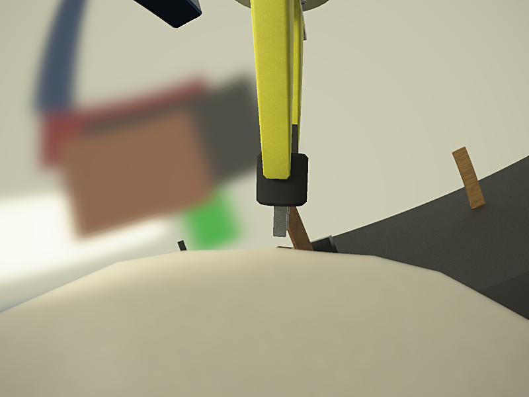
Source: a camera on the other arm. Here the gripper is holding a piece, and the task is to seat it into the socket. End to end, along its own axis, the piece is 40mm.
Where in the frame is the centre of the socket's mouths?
(281, 250)
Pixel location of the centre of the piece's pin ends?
(281, 233)
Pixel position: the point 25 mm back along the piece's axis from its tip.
(282, 184)
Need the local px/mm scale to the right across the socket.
1.9
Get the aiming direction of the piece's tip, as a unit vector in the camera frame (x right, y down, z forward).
[-0.02, 0.99, 0.12]
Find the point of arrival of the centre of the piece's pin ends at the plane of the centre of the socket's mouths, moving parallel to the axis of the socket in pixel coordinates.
(280, 251)
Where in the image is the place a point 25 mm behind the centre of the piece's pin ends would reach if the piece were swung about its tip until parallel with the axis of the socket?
(281, 184)
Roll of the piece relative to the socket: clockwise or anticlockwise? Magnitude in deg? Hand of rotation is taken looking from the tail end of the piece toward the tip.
Anticlockwise, 10°
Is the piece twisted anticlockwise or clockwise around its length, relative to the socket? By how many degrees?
Anticlockwise, 10°
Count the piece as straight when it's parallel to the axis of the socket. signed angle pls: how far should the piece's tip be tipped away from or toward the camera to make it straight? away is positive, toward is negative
-4°
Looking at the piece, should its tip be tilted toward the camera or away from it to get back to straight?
toward
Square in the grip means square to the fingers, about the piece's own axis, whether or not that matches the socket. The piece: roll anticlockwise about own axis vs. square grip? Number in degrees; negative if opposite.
2
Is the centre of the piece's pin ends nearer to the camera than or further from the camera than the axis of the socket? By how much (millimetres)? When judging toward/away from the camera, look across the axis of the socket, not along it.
Nearer, 2.0 mm
